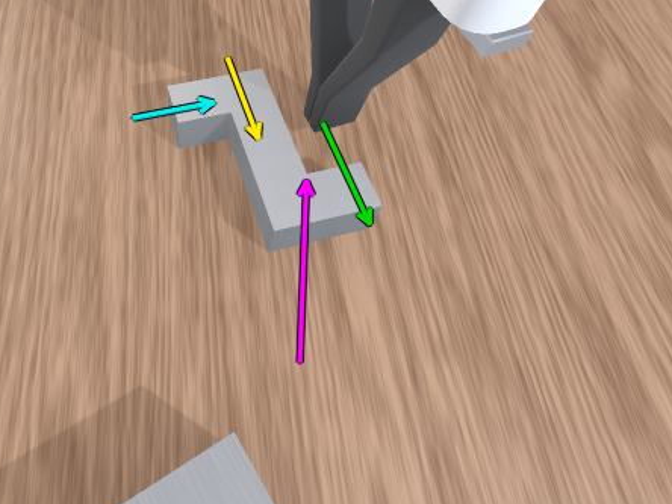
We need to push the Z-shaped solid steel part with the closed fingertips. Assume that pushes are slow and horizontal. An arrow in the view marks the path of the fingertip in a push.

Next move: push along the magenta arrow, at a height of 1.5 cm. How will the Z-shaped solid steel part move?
It slides, and turns counterclockwise by about 10° (seen from above).
